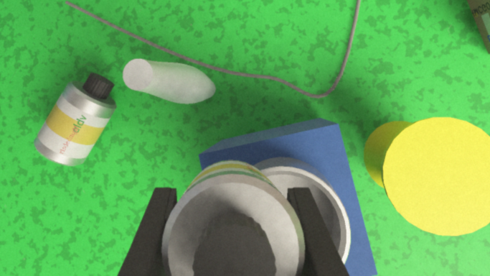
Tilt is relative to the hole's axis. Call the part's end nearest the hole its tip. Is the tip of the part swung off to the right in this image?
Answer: No.
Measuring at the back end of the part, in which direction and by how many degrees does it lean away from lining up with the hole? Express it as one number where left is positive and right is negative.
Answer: -8°
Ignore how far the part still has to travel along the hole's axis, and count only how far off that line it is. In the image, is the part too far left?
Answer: Yes
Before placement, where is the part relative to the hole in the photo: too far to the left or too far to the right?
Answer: It's too far to the left.
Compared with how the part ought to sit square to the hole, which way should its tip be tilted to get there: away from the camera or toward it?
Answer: Toward it
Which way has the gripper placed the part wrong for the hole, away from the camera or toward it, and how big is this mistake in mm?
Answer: Toward the camera, 7.4 mm.
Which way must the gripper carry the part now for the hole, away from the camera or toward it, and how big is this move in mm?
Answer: Away from the camera, 7.4 mm.
